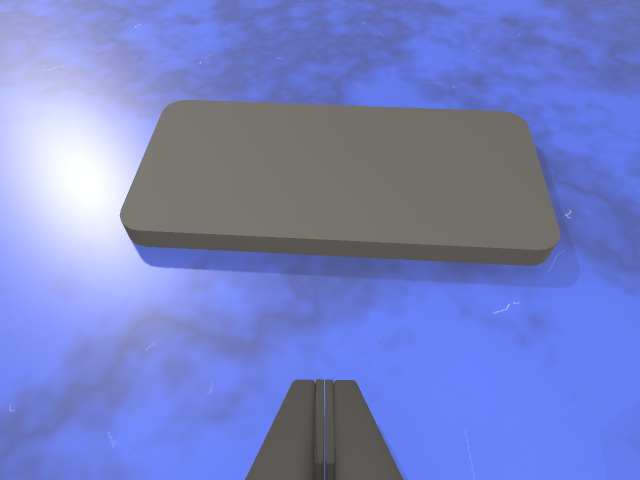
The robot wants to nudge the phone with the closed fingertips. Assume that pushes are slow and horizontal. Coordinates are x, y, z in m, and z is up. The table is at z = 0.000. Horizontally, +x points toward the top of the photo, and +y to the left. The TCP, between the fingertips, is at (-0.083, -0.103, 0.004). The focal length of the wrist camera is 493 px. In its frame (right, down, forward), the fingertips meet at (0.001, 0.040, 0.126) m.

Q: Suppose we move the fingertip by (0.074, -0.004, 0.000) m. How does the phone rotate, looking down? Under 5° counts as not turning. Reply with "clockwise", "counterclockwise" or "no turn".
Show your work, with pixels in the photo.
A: The push goes from (324, 395) to (333, 185).
In the photo, it goes mostly up.
The center of mass is at (338, 173).
The push's line passes through the center of mass.
Pushing up, through the center of mass, slides it with almost no turn.
Answer: no turn

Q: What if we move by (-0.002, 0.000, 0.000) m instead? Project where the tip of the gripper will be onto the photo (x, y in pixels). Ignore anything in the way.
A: (325, 402)

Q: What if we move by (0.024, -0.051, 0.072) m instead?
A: (623, 101)

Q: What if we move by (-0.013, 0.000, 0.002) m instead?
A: (324, 444)

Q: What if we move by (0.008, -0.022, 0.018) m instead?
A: (415, 336)

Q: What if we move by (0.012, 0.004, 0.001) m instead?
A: (310, 349)
